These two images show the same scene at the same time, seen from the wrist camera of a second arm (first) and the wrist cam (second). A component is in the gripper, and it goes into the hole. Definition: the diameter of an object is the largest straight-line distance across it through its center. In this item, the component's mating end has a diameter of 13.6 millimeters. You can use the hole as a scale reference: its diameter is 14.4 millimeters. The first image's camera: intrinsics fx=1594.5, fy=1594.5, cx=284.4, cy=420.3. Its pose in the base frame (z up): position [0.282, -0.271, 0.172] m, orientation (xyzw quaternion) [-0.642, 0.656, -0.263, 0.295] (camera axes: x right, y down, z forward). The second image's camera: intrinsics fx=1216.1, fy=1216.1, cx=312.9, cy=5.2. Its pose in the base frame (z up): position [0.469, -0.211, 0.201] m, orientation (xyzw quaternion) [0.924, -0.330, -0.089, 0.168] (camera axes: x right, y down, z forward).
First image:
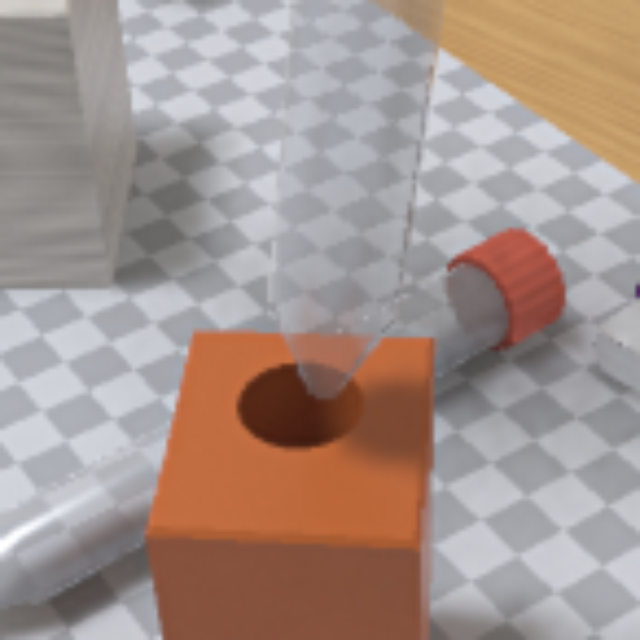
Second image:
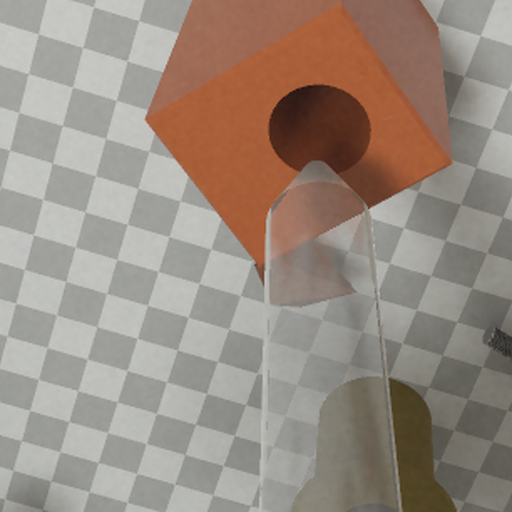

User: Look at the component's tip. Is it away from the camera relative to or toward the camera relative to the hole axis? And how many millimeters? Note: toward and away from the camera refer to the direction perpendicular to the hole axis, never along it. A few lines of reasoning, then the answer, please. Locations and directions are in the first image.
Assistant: The first image: leading end at (323, 388), hole at (300, 404)
The second image: leading end at (316, 170), hole at (319, 131)
Let g be the gap along the axis, d the offset away from the first image's camera, and s the offset to the right in the first image
s ≈ 2.7 mm
In the first image it looks 1.6 mm out along the axis: 0.73 g + 0.68 d - 0.01 s = 1.6
In the second image it looks 5.4 mm out along the axis: 0.47 g - 0.64 d + 0.61 s = 5.4
Solving: g = 4.6 mm, d = -2.5 mm
Final answer: 2.5 mm toward
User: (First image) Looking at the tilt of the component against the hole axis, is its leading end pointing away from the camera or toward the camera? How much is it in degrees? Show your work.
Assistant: If it were straight, the component would be seen about 48° from end-on
It's seen about 48° from end-on
Its back end leans 48 - 48 = 0°
Final answer: 0°
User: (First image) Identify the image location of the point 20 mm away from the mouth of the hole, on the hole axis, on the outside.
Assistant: (292, 262)
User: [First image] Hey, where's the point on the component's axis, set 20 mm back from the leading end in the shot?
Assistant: (340, 241)
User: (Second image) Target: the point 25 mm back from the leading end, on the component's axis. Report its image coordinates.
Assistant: (321, 291)
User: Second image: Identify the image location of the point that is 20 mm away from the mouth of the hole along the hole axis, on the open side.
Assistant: (311, 206)
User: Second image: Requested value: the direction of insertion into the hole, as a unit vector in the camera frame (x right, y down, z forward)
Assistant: [0.05, -0.37, 0.93]
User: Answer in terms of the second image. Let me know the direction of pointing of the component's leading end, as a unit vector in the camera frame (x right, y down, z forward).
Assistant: [-0.02, -0.45, 0.89]
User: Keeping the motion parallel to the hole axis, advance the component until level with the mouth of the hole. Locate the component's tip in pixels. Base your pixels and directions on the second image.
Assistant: (318, 154)
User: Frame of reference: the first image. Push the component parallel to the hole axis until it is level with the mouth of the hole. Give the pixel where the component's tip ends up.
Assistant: (325, 418)
